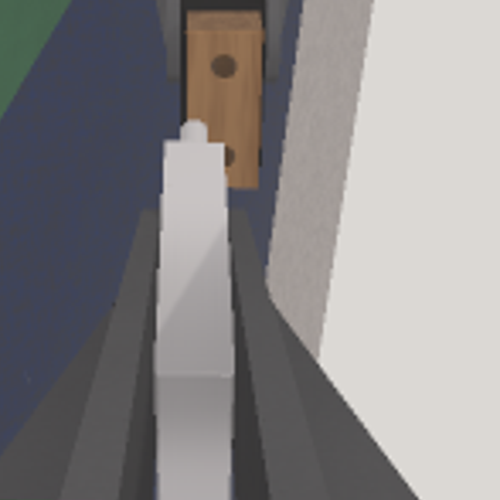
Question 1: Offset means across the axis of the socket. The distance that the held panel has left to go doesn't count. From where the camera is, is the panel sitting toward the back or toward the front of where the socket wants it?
back
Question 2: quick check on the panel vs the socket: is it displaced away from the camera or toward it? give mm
away from the camera, 2.2 mm
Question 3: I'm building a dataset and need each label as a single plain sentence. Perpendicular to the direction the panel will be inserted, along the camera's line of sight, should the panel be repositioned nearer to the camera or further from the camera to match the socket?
It should be repositioned nearer to the camera.
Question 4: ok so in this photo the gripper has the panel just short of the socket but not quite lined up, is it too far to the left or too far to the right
too far to the left
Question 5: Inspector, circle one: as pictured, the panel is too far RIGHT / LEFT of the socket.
Left
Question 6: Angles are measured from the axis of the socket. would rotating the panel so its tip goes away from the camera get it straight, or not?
yes
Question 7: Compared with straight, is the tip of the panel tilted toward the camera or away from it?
The tip is tilted 10° toward the camera.
